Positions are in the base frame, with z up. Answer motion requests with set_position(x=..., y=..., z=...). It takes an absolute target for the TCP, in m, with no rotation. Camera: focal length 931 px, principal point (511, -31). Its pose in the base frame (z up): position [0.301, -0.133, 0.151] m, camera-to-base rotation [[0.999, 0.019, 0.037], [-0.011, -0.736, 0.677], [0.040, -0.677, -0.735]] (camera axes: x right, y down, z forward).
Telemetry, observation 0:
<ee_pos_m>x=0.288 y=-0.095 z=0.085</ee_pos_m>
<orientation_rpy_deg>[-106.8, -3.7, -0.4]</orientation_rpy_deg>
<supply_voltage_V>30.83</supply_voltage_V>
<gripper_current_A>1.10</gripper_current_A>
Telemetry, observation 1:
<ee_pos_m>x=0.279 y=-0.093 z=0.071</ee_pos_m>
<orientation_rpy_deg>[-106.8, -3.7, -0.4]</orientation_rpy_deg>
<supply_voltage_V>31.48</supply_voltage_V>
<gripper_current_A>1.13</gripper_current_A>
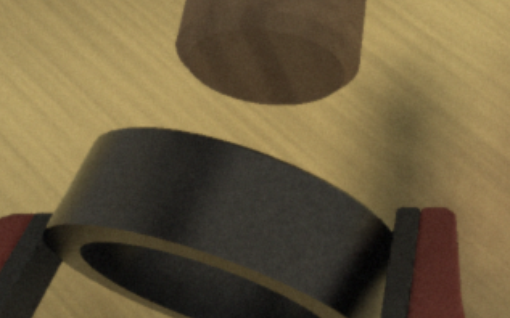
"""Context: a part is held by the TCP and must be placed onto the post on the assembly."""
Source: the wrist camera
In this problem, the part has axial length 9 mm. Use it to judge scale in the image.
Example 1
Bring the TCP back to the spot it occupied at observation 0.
set_position(x=0.288, y=-0.095, z=0.085)
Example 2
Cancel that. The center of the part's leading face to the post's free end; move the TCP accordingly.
set_position(x=0.279, y=-0.080, z=0.075)
